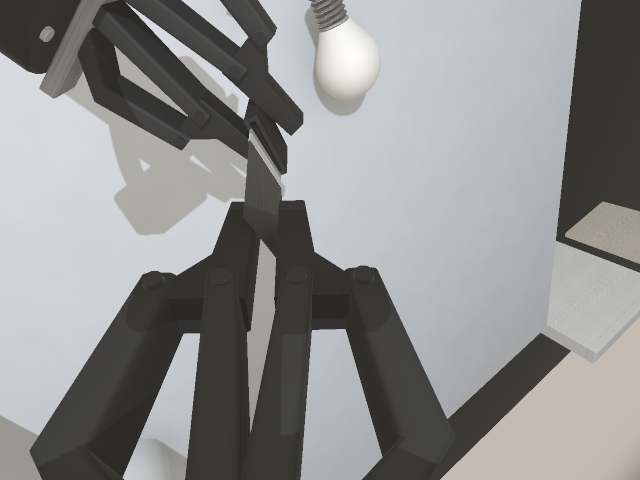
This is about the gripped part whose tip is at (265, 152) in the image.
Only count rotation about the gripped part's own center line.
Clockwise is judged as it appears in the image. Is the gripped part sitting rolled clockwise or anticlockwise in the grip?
Anticlockwise
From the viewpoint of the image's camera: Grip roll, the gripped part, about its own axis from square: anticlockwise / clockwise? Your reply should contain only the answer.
Anticlockwise
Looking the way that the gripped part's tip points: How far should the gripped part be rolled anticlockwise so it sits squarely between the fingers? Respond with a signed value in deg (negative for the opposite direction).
-26
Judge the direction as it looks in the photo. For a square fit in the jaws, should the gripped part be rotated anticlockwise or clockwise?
Clockwise
